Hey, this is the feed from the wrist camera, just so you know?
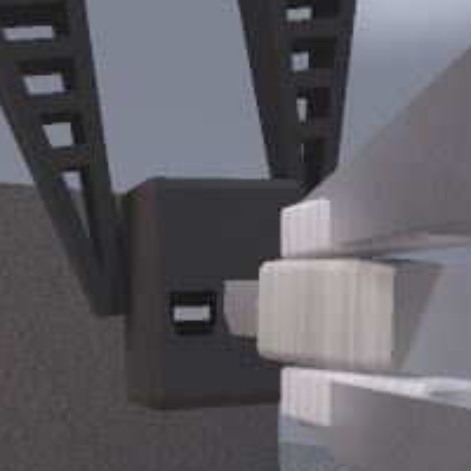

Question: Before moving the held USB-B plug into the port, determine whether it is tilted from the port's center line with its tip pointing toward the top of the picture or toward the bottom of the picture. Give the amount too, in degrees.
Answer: 4° up

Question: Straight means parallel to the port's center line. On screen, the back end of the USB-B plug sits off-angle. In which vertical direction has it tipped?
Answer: Down

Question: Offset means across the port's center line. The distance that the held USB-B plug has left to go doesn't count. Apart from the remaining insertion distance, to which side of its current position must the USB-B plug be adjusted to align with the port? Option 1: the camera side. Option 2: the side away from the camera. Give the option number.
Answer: 2

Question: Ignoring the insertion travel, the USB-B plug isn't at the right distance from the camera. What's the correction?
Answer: Move it farther from the camera.

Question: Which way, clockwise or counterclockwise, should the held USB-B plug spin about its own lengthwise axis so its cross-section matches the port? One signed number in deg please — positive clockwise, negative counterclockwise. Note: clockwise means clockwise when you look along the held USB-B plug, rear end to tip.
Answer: -2

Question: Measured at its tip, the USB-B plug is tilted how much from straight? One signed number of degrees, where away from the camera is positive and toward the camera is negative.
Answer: -5°

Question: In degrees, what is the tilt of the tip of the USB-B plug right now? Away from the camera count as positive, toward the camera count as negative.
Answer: -5°

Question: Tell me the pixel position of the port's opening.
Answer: [193, 313]

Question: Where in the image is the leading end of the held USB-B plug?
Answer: [249, 307]

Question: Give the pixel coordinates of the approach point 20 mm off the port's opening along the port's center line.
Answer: [241, 309]

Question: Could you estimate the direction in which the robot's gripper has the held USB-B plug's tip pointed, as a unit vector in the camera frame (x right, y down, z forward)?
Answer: [-0.39, -0.04, 0.92]

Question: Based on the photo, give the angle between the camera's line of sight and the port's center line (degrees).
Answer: 20

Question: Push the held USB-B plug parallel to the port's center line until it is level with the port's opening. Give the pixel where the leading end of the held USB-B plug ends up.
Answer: [183, 312]
